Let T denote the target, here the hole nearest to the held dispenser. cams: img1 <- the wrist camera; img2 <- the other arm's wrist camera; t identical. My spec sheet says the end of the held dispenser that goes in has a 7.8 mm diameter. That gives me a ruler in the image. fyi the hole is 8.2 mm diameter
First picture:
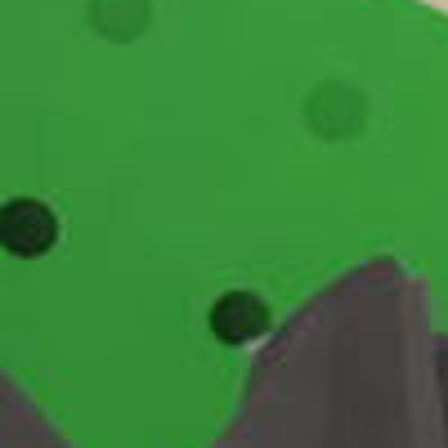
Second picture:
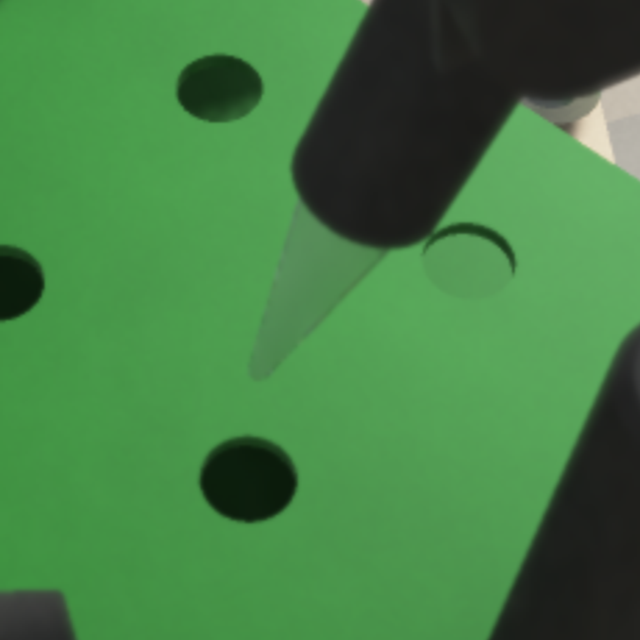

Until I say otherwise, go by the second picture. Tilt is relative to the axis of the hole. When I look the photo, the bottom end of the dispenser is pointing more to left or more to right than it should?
left

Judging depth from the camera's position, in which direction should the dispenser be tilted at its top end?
Toward the camera's position
